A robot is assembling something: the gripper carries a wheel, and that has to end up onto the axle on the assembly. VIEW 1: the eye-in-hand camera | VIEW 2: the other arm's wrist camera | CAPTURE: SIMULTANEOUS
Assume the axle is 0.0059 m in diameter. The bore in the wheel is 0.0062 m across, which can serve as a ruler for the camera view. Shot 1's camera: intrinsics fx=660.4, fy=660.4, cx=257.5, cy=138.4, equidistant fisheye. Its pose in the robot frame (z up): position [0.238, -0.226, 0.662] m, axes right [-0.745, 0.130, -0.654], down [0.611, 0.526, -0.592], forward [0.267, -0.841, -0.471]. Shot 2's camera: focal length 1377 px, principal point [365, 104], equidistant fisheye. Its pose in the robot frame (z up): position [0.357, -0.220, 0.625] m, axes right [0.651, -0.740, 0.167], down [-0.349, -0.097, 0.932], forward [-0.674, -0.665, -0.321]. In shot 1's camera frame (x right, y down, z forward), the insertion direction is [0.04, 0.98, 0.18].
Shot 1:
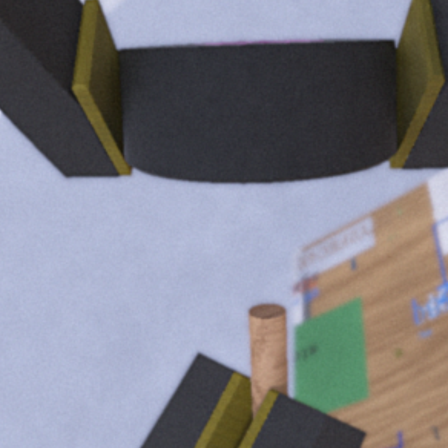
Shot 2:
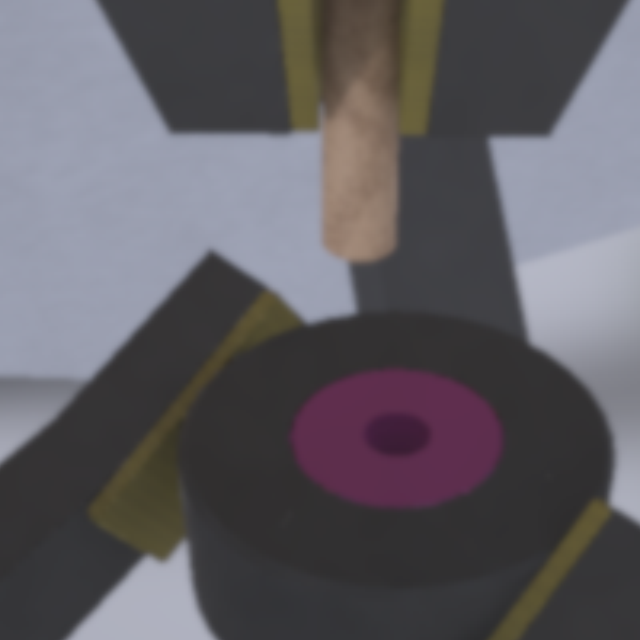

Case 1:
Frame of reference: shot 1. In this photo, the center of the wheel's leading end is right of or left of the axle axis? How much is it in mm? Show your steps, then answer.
Leading end at [261, 154], axle at [267, 310]
Gap along the axis ≈ 23.0 mm
Pushed straight on, it lands at [266, 297]
Its miss has a component of 0.5 px left
Scale that way ≈ 6.49 px/mm
Offset = 0.5 / 6.49 = 0.1 mm
Answer: left, 0.1 mm

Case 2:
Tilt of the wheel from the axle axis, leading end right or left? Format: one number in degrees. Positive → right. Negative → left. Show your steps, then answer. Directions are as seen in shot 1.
Leading end at [261, 154]
10 mm back along its center line: [258, 87]
If it were straight, that would be at [258, 87]
The difference has a component of 0.3 px right
At about 6.83 px/mm, that's 0.3 / 6.83 = 0.0 mm
Its tail end leans asin(0.0 / 10) = 0° that way
Answer: 0

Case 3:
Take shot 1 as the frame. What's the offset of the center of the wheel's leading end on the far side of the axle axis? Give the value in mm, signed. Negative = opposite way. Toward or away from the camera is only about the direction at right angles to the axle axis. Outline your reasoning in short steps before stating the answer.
Shot 1: leading end at [261, 154], axle at [267, 310]
Shot 2: leading end at [397, 433], axle at [358, 241]
Let g be the gap along the axis, d the offset away from shot 1's camera, and s the offset to the right in shot 1
s ≈ -0.1 mm
In shot 1 it looks 23.0 mm out along the axis: 0.91 g + 0.42 d = 23.0
In shot 2 it looks 17.6 mm out along the axis: 0.85 g - 0.37 d - 0.39 s = 17.6
Solving: g = 22.9 mm, d = 5.1 mm
Answer: 5.1
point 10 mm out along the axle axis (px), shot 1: [265, 248]
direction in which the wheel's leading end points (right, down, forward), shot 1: [0.03, 0.99, 0.16]
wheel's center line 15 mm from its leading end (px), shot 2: [394, 547]
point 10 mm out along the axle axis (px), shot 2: [357, 341]
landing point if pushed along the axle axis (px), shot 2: [404, 219]

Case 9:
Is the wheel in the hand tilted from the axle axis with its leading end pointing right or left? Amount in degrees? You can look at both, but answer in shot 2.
0°
